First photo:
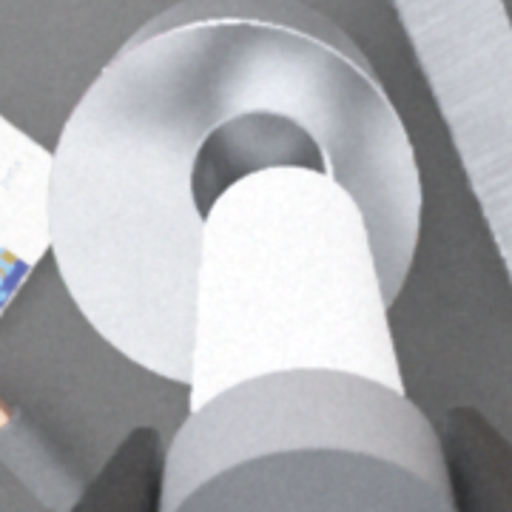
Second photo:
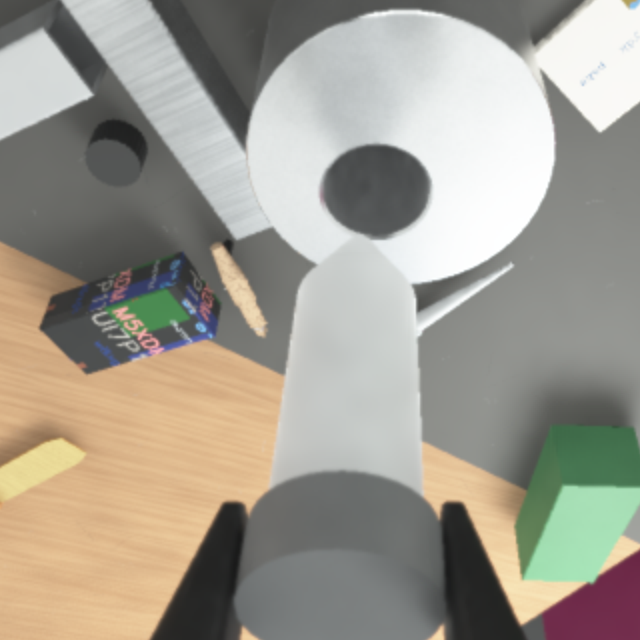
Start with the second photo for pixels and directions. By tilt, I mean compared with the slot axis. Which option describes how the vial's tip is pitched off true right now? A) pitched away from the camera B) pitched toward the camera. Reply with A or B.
A

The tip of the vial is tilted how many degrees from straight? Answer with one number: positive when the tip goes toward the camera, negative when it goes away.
-7°

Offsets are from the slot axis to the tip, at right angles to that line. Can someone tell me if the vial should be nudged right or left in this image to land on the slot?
It should be nudged right.

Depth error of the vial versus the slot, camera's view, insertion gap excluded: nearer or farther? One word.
farther
